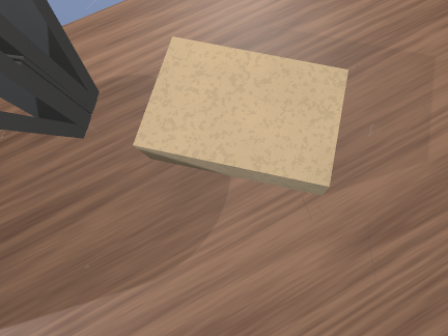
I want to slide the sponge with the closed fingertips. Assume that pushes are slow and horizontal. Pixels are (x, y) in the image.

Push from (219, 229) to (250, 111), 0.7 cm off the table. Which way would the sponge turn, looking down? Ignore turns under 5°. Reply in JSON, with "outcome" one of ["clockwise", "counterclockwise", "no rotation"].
{"outcome": "no rotation"}
